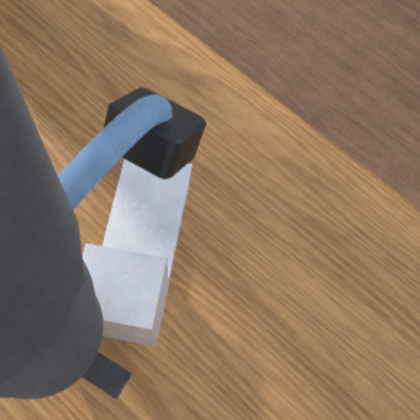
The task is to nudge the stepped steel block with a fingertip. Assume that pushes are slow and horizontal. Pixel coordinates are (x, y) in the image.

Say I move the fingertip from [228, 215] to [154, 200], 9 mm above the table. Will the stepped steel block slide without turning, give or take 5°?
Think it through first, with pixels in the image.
In the image, it goes mostly left.
The center of mass is at [130, 271]. Projected to the push's height, it's at [132, 276].
The push's line passes above the center of mass.
Pushing left, above the center of mass, turns it counterclockwise.
Answer: No
